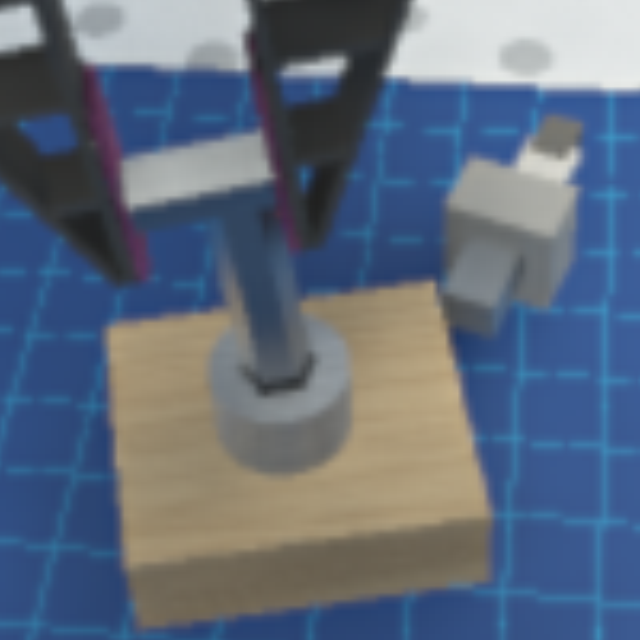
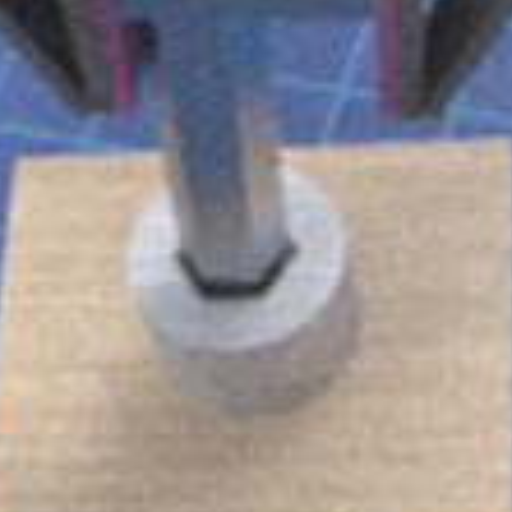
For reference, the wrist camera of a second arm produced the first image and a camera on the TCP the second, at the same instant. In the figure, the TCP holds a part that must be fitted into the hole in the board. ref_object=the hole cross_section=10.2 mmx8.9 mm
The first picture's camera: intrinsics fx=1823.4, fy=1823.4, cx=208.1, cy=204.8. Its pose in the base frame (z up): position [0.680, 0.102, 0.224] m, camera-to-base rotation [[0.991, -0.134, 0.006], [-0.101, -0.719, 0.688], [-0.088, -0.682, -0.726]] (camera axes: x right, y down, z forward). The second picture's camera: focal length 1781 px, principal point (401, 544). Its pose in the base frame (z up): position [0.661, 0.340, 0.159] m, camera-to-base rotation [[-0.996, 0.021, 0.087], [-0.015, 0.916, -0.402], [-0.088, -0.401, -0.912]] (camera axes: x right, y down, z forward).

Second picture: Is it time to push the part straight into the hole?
No. Swing the part's top 5° to the left, pivoting on its tip. Then slide it straight in.
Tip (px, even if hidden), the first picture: (277, 359)
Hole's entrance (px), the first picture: (278, 365)
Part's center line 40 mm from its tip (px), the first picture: (226, 154)
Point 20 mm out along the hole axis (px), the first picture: (269, 268)
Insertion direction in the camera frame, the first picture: [0.09, 0.68, 0.73]
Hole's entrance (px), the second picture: (235, 252)
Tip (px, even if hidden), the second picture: (234, 242)
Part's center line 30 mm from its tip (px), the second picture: (198, 7)
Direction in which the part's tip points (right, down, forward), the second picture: [0.00, 0.40, 0.92]
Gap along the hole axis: 1 mm
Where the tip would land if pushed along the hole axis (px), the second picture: (237, 252)
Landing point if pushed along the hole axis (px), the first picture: (277, 365)
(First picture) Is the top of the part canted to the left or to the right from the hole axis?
Left
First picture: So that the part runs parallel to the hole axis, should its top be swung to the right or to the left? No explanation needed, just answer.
Right
